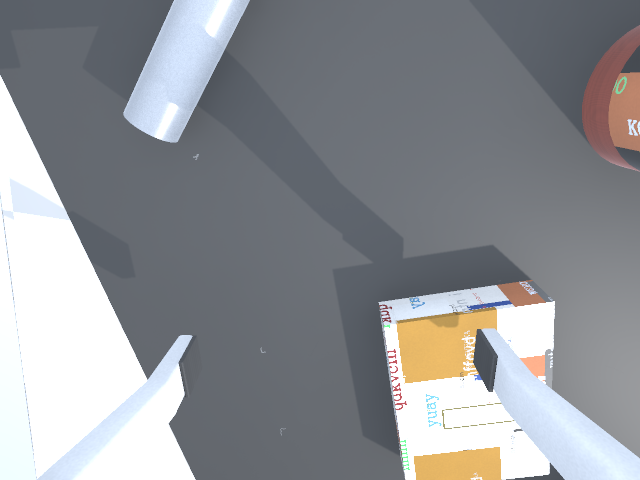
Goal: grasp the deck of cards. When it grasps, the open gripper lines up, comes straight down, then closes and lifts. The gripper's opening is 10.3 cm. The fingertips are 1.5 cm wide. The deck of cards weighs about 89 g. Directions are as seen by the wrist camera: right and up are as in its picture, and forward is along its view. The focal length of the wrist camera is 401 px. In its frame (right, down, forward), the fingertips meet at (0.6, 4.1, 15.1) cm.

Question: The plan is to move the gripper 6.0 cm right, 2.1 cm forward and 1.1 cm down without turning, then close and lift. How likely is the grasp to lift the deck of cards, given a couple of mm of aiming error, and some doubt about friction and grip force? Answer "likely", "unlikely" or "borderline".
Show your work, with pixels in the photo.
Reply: Open fingertips: (353, 363) and (596, 358)
Their height above the table: 1.1 cm
Way in: clear.
The fingers overlap it by 0.7 cm from their tips.
Width at the pads: 6.7 cm
Once gripped, the pads press on it about 5° from head-on.
Weight: about 89 g
Center of mass: (466, 390), 1.8 cm horizontally from the middle of where it's gripped
The pads can hold that.
Answer: likely
